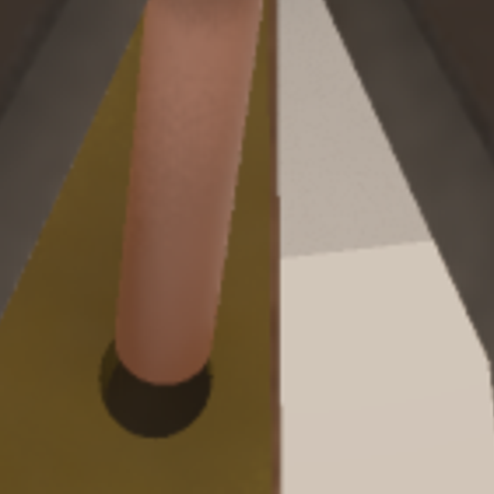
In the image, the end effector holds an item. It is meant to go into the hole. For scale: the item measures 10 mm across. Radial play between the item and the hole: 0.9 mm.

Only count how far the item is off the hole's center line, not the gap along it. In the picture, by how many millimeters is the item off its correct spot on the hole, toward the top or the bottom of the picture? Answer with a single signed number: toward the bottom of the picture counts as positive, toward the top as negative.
-3 mm
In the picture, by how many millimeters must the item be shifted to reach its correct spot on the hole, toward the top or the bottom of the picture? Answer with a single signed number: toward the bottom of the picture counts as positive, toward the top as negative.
+3 mm
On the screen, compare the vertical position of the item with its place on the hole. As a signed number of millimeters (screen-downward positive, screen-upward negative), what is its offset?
-3 mm
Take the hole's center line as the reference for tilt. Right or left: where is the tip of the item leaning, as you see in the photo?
left
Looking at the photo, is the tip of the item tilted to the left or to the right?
To the left.
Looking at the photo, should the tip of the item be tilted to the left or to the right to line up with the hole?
To the right.
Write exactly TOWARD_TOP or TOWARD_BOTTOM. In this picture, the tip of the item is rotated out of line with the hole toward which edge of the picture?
TOWARD_BOTTOM
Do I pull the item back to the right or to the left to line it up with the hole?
left
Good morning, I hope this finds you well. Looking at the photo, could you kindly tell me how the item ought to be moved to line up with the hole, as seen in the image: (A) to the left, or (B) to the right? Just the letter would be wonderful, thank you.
A
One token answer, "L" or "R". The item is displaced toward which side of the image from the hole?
R
